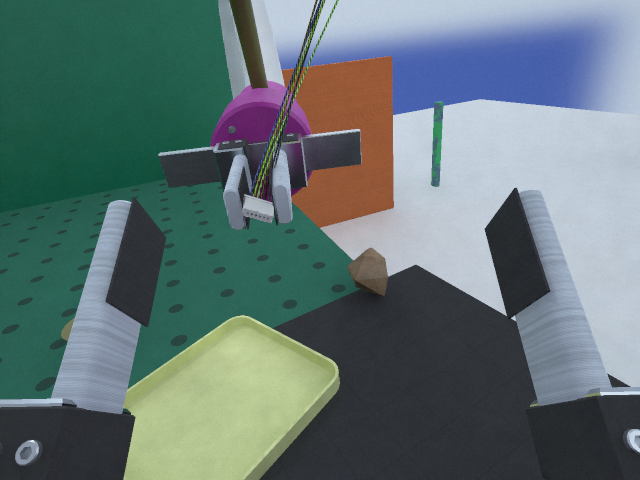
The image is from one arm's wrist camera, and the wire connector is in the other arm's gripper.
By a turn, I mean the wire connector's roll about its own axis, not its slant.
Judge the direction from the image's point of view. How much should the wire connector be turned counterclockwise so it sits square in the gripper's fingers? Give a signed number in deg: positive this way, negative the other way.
26.6
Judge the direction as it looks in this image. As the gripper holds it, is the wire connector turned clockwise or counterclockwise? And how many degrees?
26.6 degrees clockwise
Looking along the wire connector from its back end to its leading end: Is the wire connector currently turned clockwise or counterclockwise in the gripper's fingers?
counterclockwise
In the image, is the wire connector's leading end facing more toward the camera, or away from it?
toward
